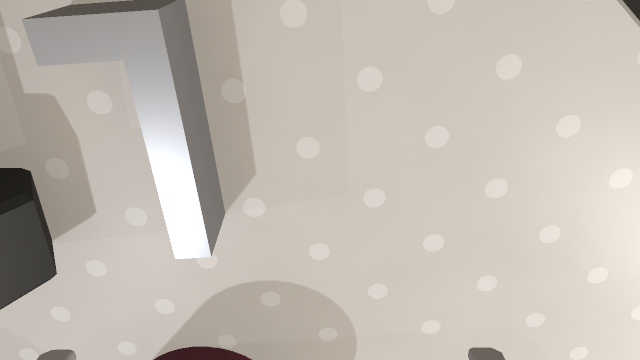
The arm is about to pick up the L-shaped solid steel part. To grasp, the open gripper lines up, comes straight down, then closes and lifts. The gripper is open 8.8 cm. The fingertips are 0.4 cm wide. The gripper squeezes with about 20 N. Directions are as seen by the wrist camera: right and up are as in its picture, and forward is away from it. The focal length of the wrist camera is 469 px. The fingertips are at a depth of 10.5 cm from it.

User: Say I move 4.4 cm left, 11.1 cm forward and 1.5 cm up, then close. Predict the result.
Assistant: The fingers miss it, and close on air.
